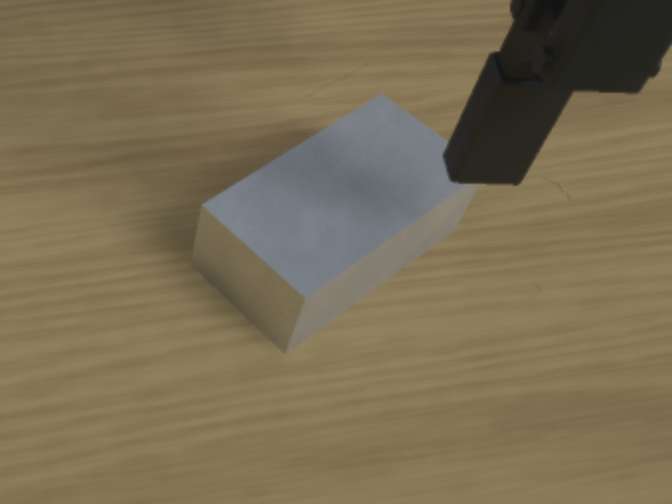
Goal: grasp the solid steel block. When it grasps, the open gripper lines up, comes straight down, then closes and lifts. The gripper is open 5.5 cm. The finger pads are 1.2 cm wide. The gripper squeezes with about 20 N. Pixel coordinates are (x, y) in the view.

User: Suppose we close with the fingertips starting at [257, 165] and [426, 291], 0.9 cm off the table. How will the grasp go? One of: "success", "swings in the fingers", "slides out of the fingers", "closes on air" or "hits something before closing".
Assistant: success
